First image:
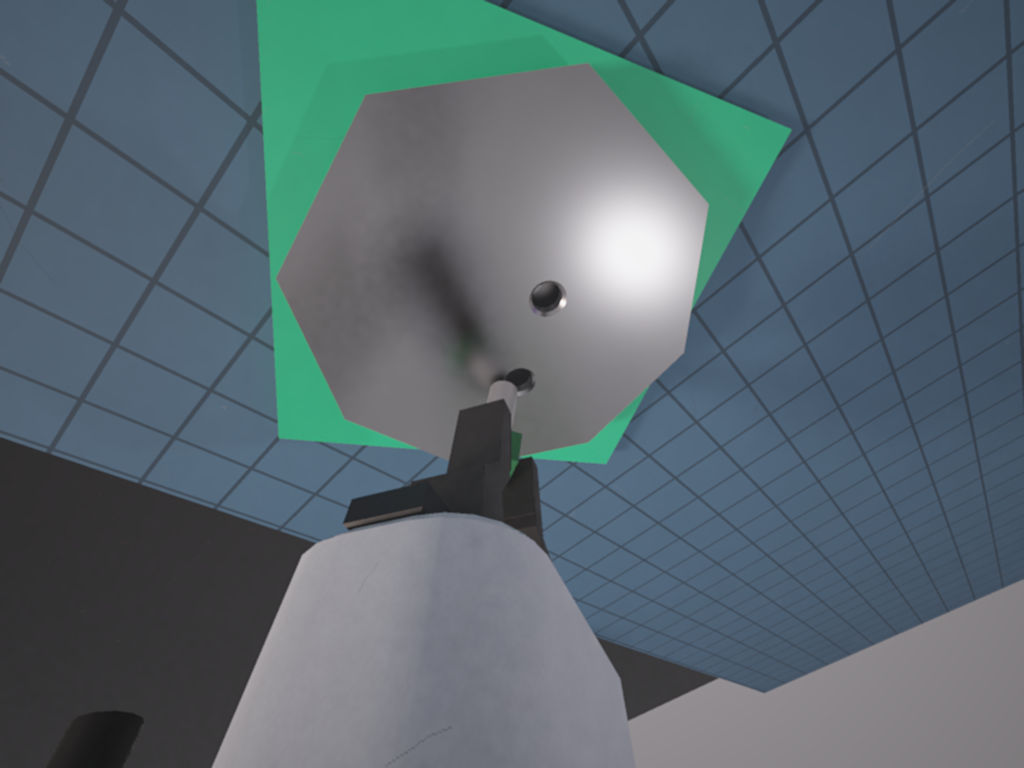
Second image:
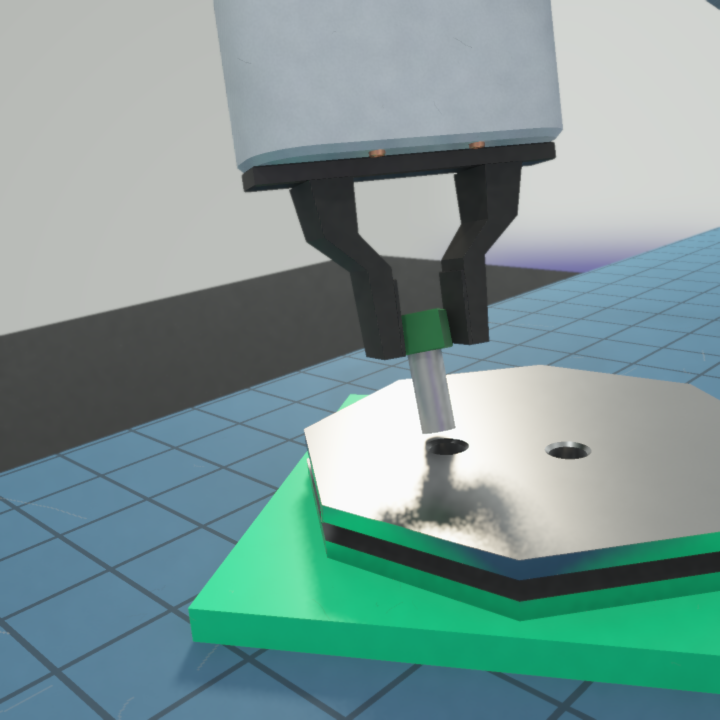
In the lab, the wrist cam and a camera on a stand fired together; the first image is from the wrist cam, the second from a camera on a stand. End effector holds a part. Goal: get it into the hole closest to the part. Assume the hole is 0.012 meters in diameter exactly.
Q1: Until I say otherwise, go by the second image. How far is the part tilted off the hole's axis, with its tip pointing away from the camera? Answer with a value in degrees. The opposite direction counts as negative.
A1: -16
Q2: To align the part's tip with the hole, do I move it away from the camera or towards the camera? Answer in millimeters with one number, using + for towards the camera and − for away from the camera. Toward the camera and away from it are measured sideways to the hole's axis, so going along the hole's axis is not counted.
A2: 6.9
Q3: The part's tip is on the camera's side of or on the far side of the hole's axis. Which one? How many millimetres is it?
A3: 6.9 mm to the far side
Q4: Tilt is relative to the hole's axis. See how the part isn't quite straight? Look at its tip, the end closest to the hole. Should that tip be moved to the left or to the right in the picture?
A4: Left
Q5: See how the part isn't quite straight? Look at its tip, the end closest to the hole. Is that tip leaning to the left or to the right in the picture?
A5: Right
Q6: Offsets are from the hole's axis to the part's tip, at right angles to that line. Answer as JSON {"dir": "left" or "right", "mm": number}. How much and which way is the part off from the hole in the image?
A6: {"dir": "left", "mm": 2.6}
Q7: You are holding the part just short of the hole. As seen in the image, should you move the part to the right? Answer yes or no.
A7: Yes
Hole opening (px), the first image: [519, 382]
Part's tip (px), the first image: [503, 391]
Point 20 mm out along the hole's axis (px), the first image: [528, 411]
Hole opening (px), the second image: [447, 446]
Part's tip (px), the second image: [438, 430]
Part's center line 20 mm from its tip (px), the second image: [428, 372]
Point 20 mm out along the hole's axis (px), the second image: [445, 389]
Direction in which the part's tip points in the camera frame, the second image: [0.18, 0.98, -0.01]
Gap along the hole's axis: 2.8 mm
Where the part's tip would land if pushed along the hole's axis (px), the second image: [439, 438]
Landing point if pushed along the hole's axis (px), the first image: [502, 387]
